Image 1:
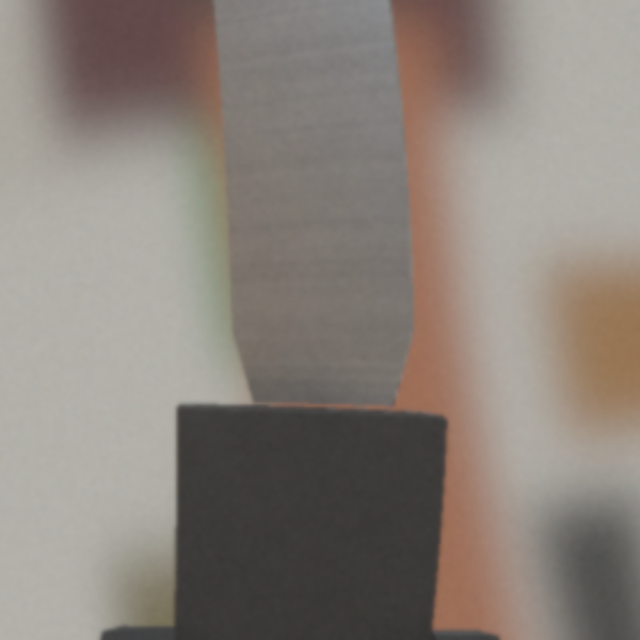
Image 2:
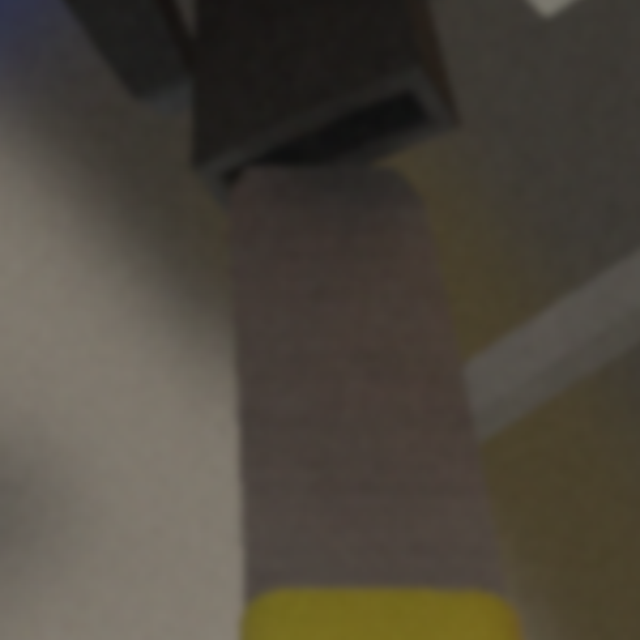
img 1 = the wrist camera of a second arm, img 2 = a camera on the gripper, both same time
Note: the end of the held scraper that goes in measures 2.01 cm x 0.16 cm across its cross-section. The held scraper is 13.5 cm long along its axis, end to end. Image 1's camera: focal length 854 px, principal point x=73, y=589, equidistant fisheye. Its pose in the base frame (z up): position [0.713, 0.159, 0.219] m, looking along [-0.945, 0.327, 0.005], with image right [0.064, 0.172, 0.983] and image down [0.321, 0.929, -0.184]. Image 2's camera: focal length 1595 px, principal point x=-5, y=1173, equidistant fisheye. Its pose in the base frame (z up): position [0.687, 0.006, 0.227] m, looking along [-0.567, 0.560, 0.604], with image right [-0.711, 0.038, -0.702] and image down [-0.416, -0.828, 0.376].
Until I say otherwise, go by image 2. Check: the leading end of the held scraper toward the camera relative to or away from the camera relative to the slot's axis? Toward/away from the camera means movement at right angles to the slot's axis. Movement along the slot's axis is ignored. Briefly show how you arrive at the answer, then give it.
Image 2: tip at x=320, y=169, slot at x=325, y=146
Image 1: tip at x=321, y=404, slot at x=309, y=407
Let g be the gap along the axis, d the offset away from image 2's camera, and s the offset to the right in image 2
s ≈ -0.7 mm
In image 2 it looks 2.5 mm out along the axis: 0.48 g + 0.88 d = 2.5
In image 1 it looks 0.4 mm out along the axis: 1.0 g + 0.03 d + 0.01 s = 0.4
Solving: g = 0.3 mm, d = 2.7 mm
Final answer: Away
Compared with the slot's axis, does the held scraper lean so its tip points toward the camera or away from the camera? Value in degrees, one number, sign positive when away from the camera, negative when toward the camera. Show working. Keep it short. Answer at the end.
If it were straight, the held scraper would be seen about 30° from end-on
It's seen about 29° from end-on
Its rear end leans 30 - 29 = 1° toward the camera, so its tip points away from the camera
Final answer: 1
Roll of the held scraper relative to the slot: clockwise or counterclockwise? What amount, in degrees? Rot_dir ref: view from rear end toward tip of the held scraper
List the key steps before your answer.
Across its tip, its midline runs from x=246, y=169 to x=395, y=169
Matched to the slot, that would run from x=256, y=199 to x=386, y=139
So it's rolled about 29° clockwise
Final answer: 29° clockwise
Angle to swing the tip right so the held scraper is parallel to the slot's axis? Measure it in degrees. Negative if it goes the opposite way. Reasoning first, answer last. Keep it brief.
Tip at x=320, y=169
50 mm back along its center line: x=359, y=451
If it were straight, that would be at x=344, y=457
The difference has a component of 15.2 px right
At about 11.9 px/mm, that's 15.2 / 11.9 = 1.3 mm
Its rear end leans asin(1.3 / 50) = 1° that way, so its tip points left
Final answer: 1
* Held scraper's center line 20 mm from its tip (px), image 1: x=316, y=219
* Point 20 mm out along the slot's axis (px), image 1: x=309, y=218
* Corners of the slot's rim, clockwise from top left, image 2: x=221, y=175, x=411, y=89, x=430, y=120, x=242, y=203
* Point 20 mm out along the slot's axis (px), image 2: x=334, y=242
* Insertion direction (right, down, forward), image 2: [0.10, -0.91, 0.40]
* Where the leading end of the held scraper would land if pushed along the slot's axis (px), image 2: x=320, y=167
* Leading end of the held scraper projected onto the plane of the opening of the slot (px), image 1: x=321, y=407
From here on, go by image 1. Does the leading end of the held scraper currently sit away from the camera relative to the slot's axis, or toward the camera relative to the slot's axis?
Away
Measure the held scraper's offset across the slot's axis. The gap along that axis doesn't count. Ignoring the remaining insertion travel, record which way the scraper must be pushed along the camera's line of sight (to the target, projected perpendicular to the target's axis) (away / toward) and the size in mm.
Toward, 2.4 mm
